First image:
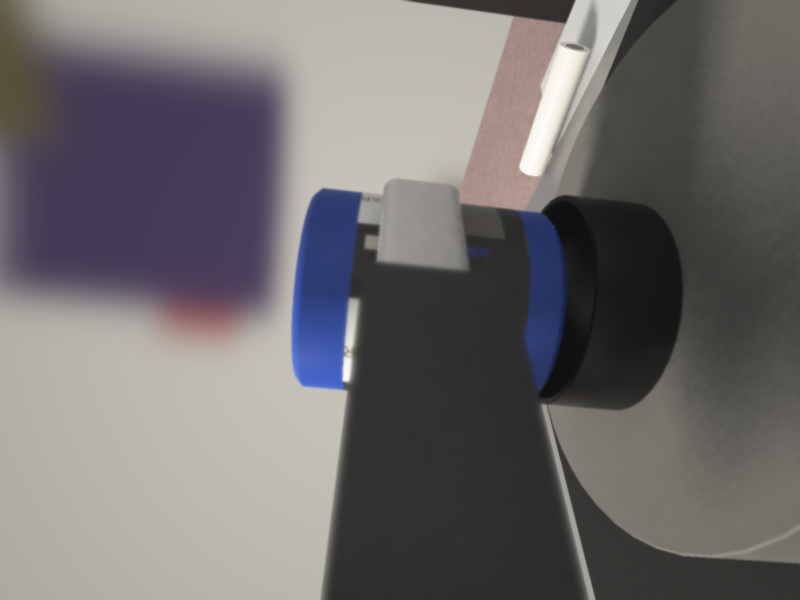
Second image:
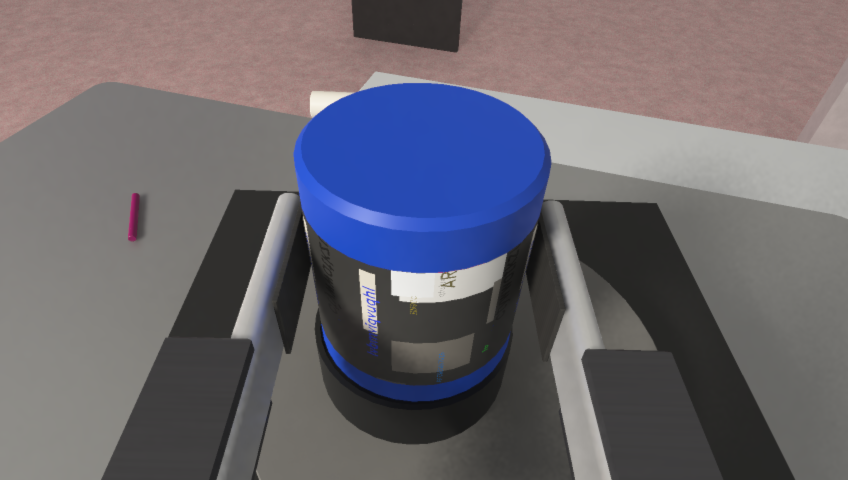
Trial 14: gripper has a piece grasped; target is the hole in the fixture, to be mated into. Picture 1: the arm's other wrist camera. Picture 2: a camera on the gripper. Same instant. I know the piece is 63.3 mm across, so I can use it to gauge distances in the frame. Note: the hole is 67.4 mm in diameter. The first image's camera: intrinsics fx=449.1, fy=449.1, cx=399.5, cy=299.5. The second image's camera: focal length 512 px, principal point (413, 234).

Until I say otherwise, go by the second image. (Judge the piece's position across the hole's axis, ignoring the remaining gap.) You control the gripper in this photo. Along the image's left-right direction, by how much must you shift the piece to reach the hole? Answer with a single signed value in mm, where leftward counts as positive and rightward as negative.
+0.8 mm
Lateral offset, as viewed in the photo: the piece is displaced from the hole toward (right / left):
Right
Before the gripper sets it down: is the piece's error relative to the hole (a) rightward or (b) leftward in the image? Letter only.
a
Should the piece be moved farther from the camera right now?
Yes
